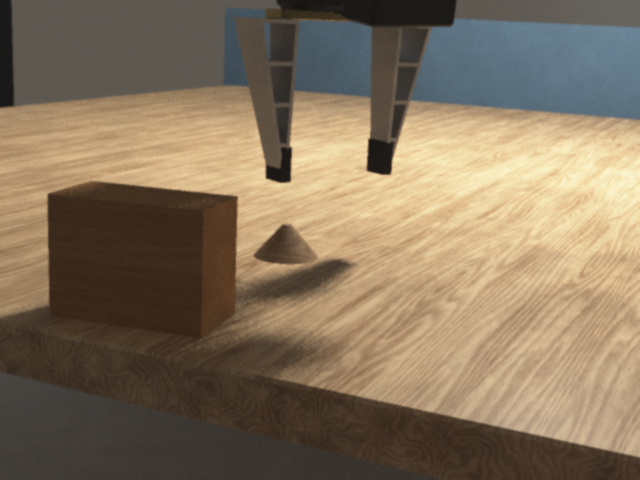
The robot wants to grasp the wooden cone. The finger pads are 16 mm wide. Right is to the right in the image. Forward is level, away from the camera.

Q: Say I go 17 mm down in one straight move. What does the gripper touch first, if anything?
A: Nothing
